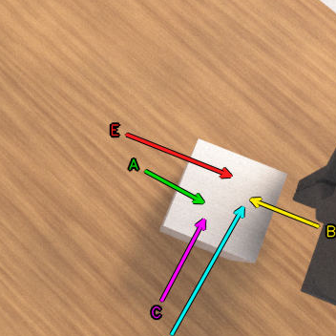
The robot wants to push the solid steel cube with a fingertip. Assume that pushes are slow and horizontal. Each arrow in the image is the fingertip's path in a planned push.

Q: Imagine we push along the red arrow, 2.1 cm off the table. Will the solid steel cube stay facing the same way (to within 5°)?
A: No
